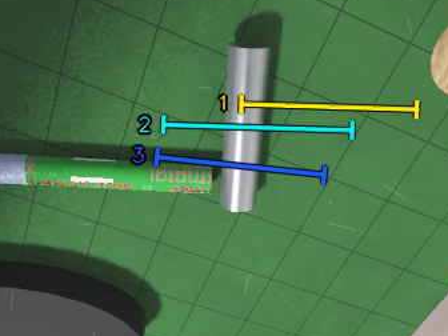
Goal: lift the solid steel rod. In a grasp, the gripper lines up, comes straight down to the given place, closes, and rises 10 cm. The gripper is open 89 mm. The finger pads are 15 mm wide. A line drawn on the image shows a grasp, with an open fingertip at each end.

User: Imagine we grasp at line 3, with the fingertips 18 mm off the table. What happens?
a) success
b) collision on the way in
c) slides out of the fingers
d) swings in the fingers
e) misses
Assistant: c
